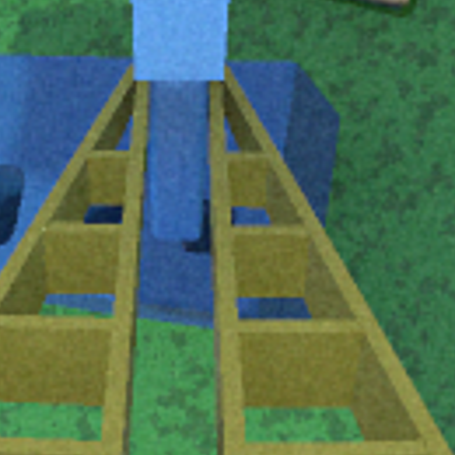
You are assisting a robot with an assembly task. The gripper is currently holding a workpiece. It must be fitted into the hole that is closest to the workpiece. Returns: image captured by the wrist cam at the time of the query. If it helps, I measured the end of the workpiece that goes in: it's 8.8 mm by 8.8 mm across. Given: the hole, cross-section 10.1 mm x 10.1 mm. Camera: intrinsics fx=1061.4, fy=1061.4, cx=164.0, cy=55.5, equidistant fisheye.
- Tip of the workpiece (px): (177, 218)
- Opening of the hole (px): (208, 227)
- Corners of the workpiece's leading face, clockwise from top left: (153, 197), (201, 198), (201, 240), (151, 239)
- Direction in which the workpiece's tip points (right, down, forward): [0.00, 0.64, 0.77]
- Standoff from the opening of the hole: 5.5 mm
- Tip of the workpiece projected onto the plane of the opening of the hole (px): (188, 225)
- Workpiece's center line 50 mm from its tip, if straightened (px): (37, 133)
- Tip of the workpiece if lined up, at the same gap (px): (197, 220)
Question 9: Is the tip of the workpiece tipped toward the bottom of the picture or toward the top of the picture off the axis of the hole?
Down
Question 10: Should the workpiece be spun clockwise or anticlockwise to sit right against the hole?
clockwise
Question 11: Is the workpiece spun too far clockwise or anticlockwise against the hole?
anticlockwise
